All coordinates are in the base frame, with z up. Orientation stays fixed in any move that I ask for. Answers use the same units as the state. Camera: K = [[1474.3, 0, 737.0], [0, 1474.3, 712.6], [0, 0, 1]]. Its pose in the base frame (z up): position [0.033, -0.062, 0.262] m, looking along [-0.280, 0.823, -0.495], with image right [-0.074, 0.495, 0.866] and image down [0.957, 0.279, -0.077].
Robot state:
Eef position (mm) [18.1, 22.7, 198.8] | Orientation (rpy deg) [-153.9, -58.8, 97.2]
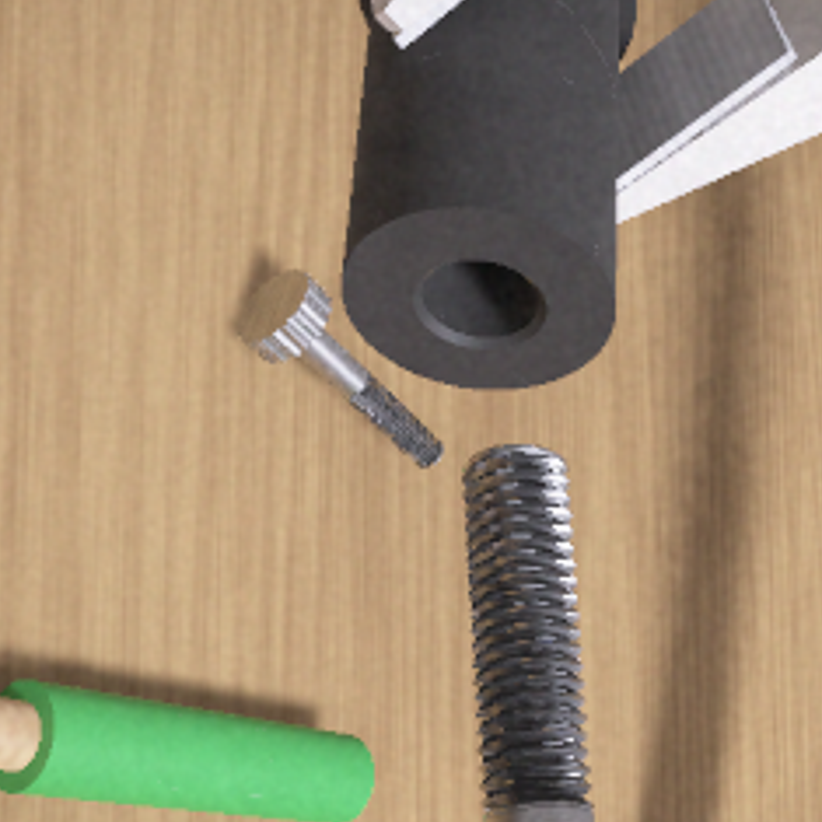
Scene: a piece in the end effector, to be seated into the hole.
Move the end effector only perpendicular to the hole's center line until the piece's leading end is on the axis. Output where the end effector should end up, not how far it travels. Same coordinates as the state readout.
[17.8, 18.2, 198.5]
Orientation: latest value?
[-153.9, -58.8, 97.2]
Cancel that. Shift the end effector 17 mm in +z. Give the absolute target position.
[18.1, 22.7, 215.8]
